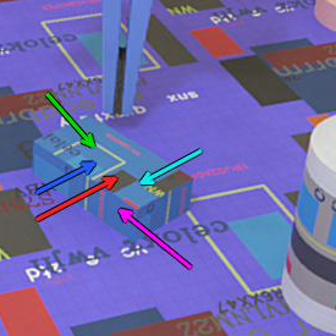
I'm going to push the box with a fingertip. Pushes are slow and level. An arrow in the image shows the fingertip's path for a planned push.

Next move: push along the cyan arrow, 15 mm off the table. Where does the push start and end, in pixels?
From (200, 151) to (142, 182)

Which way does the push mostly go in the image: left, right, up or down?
left

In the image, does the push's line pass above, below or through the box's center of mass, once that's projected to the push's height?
Below it

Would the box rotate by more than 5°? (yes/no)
yes
